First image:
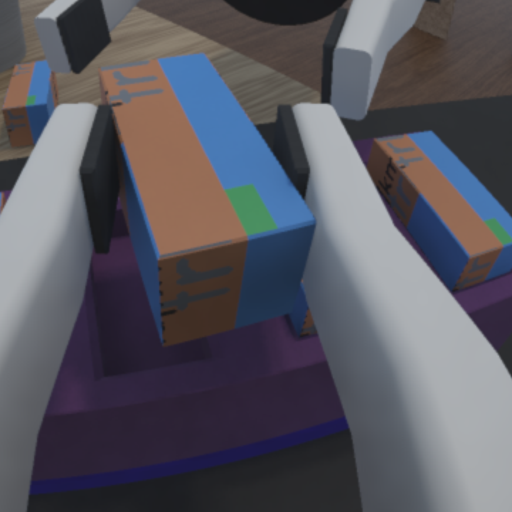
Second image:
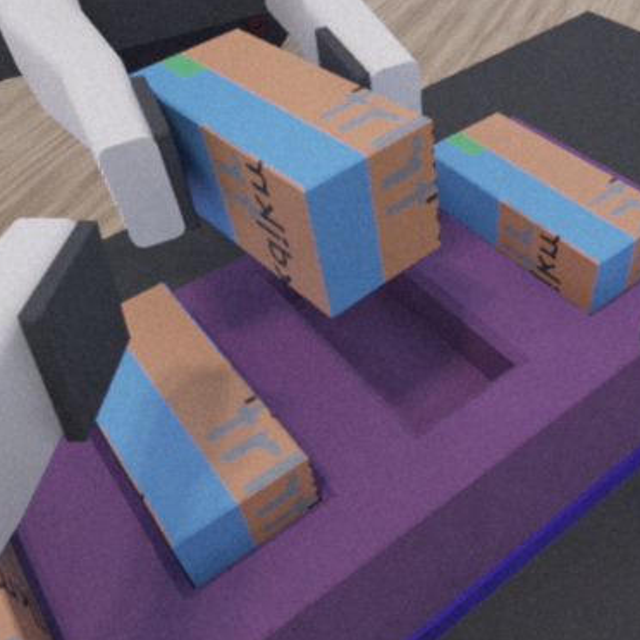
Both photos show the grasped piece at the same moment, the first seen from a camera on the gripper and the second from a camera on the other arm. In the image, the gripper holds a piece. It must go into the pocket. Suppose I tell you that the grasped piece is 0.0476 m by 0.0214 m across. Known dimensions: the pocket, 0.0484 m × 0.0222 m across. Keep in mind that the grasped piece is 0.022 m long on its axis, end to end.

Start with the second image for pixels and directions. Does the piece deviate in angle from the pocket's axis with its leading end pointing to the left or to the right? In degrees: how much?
2 degrees right

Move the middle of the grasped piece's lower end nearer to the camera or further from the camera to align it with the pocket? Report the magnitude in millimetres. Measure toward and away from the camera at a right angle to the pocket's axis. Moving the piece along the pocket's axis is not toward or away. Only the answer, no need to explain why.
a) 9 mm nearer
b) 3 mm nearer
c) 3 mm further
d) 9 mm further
b

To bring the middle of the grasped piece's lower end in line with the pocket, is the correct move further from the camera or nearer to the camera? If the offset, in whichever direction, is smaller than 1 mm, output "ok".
nearer

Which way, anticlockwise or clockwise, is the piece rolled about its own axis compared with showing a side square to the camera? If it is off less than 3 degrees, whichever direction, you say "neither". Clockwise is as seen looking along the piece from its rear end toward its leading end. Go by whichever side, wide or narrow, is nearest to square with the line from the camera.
anticlockwise

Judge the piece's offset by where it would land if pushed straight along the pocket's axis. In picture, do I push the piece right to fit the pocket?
Yes

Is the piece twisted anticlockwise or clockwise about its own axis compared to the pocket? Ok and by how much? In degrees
4 degrees anticlockwise

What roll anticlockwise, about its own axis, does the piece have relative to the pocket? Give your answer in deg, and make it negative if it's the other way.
4

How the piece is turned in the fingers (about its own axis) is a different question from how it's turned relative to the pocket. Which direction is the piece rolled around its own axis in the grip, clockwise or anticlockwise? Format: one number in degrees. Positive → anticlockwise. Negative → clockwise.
17

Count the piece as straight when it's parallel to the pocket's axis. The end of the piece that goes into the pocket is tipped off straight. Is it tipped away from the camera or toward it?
toward

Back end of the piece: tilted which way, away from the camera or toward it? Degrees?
Away from the camera, 2°
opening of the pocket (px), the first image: (138, 272)
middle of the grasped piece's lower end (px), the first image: (186, 224)
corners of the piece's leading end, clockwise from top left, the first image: (107, 156), (201, 139), (291, 313), (163, 348)
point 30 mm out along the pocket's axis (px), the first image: (126, 169)
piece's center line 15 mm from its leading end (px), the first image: (186, 163)
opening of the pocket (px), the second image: (381, 312)
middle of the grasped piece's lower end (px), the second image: (294, 217)
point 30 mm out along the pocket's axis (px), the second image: (367, 180)
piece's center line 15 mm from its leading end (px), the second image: (275, 138)
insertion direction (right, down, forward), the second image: [0.07, 0.68, 0.73]
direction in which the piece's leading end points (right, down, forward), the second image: [0.10, 0.70, 0.70]
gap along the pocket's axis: 22 mm
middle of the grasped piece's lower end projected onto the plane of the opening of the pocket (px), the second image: (312, 309)
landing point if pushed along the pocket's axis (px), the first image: (187, 297)

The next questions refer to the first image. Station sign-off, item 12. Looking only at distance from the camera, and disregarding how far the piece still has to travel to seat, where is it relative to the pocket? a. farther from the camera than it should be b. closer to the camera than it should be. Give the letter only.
b

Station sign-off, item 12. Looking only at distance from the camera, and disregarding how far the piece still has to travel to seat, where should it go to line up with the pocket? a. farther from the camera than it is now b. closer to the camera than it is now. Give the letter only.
a
